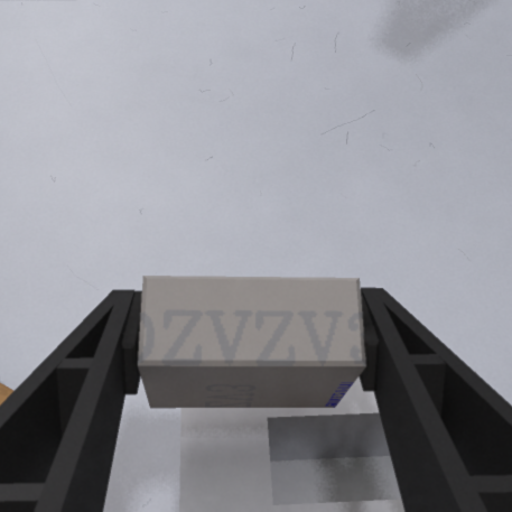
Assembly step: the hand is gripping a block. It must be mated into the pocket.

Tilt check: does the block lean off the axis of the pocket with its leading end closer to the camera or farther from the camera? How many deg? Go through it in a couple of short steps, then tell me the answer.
If it were straight, the block would be seen about 31° from end-on
It's seen about 14° from end-on
Its back end leans 31 - 14 = 17° closer to the camera, so its leading end points farther from the camera
Answer: Farther, 17°
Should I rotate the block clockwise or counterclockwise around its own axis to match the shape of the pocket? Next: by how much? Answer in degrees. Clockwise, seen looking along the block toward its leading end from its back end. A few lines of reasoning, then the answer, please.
Across its leading end, its midline runs from (155, 370) to (328, 370)
Matched to the pocket, that would run from (155, 372) to (328, 368)
So it's rolled about 2° clockwise
Answer: Counterclockwise, 2°
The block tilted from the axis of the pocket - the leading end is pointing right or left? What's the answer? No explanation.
Left
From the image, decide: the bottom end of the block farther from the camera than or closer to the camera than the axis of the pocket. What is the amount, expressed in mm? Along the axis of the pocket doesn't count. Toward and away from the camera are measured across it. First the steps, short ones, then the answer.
Leading end at (242, 370), pocket at (368, 455)
Gap along the axis ≈ 7.7 mm
Pushed straight in, it lands at (242, 393)
Its miss has a component of 41.7 px farther from the camera
Scale that way ≈ 5.26 px/mm
Offset = 41.7 / 5.26 = 7.9 mm
Answer: Farther, 7.9 mm
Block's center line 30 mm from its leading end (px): (252, 319)
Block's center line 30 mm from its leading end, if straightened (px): (244, 260)
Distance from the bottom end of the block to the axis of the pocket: 24.5 mm
